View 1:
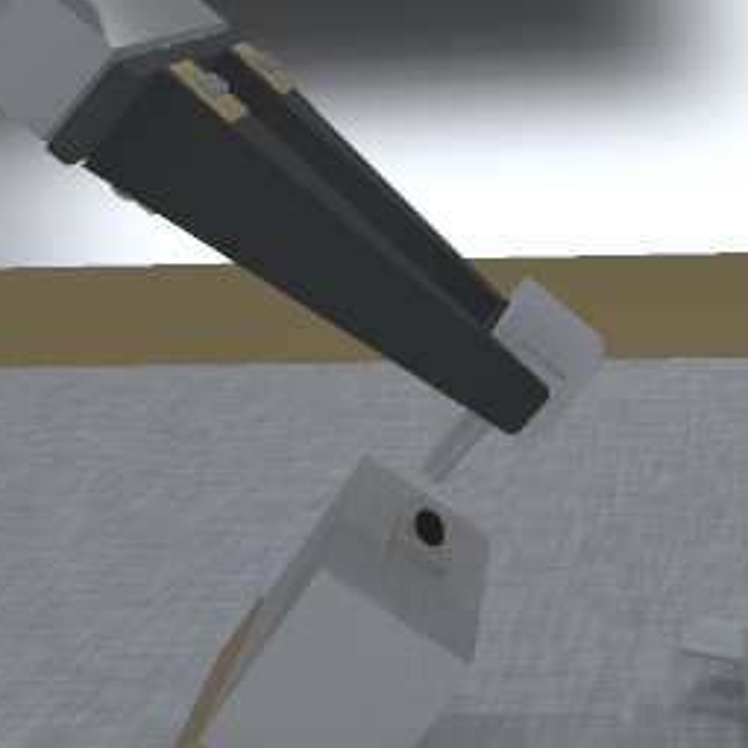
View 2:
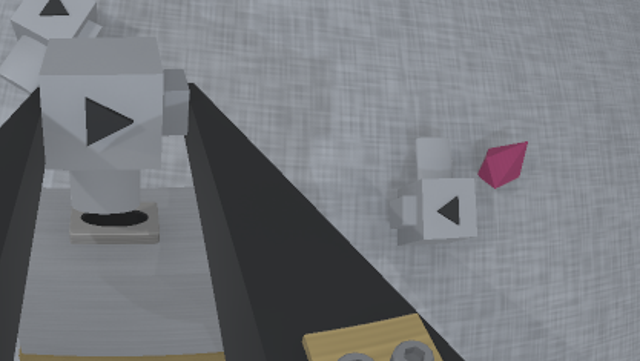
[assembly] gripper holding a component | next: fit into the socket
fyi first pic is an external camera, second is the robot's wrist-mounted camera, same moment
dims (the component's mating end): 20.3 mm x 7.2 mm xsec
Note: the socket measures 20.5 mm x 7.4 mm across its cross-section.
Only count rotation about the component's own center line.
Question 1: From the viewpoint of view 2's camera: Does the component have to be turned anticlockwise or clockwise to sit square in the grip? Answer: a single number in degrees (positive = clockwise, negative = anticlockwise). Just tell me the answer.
0
